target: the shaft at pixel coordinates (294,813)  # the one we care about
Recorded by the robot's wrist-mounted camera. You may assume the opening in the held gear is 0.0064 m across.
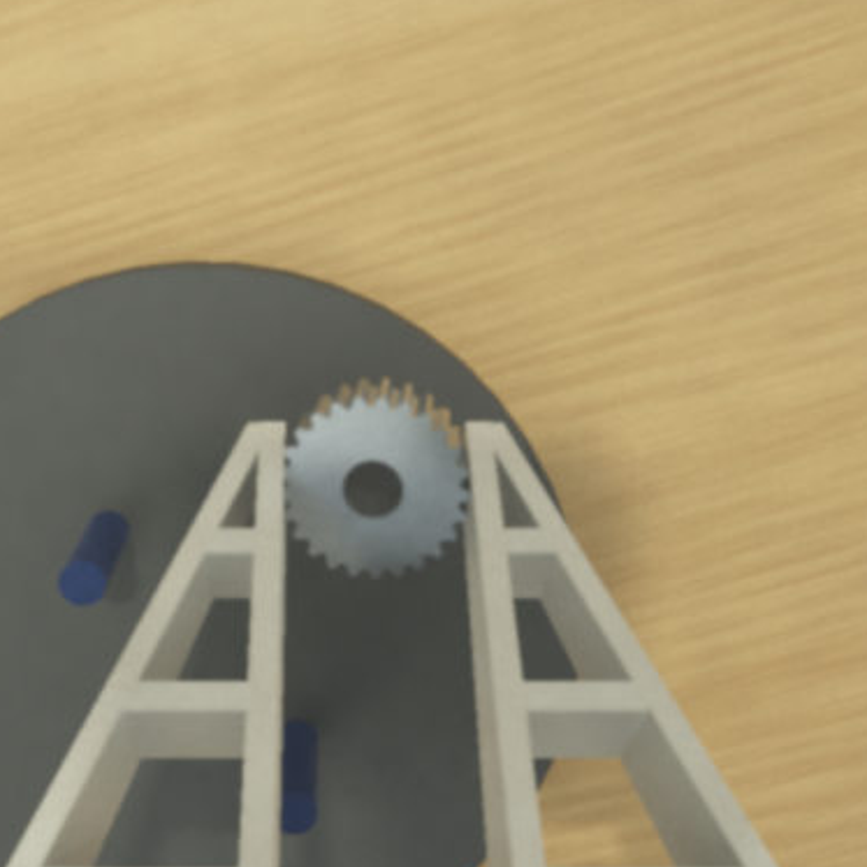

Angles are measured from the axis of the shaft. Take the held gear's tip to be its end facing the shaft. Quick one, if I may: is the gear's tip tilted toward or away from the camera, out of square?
Toward
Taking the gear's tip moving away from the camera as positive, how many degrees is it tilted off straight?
-3°
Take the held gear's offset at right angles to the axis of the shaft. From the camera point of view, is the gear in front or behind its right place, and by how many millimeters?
In front, 44 mm
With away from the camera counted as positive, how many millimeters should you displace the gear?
44 mm
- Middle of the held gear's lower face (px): (377, 465)
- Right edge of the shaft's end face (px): (317, 813)
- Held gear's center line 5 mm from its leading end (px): (374, 482)
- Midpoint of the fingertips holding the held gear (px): (374, 442)
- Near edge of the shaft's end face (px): (293, 792)
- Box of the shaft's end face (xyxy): [270, 792, 317, 834]
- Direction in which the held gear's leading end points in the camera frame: [0.11, -0.22, 0.97]
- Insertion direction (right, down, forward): [0.00, -0.17, 0.99]
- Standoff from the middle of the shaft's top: 0.002 m
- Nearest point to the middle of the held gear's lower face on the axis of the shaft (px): (293, 825)
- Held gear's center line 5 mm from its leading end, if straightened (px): (379, 480)
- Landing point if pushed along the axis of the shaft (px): (376, 459)
